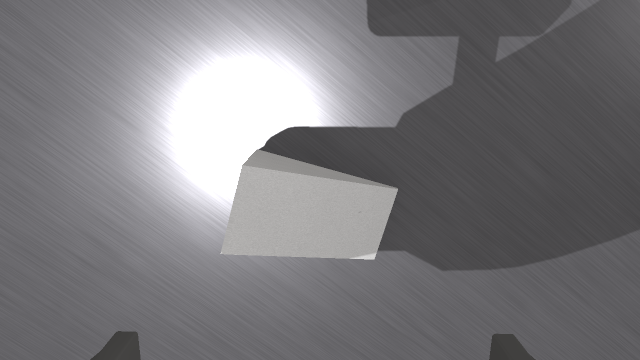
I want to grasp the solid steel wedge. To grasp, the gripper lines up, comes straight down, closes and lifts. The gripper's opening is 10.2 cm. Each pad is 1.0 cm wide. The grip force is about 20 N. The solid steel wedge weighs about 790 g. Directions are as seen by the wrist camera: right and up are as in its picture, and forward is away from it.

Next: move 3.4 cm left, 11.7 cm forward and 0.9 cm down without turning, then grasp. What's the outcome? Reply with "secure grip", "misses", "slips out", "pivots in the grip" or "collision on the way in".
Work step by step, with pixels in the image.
Open fingertips: [171, 279] and [346, 280]
Their height above the table: 1.7 cm
Way in: clear.
Between the pads: nothing. They close 1.0 cm to the side of it.
Answer: misses

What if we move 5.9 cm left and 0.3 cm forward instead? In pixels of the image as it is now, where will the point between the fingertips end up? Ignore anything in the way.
[119, 346]
